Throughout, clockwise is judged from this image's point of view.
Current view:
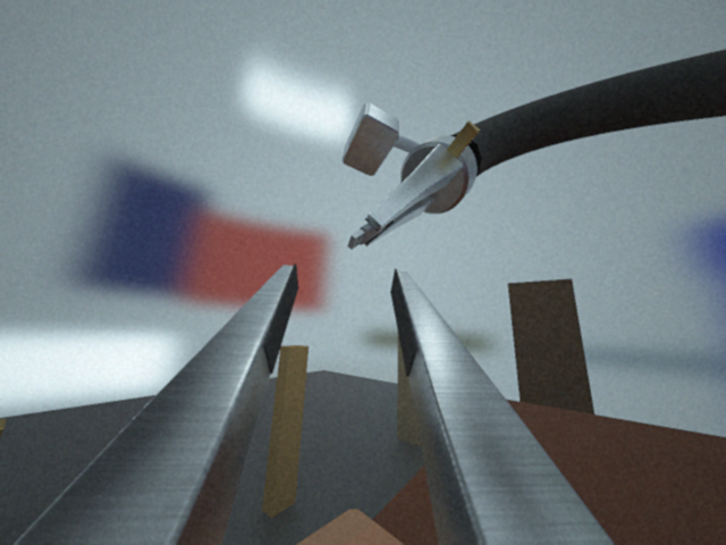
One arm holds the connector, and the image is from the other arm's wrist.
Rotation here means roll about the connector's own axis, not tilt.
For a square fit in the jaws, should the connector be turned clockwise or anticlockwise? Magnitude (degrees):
clockwise, 10 degrees
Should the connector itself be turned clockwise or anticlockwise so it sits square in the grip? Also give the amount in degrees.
clockwise, 10 degrees
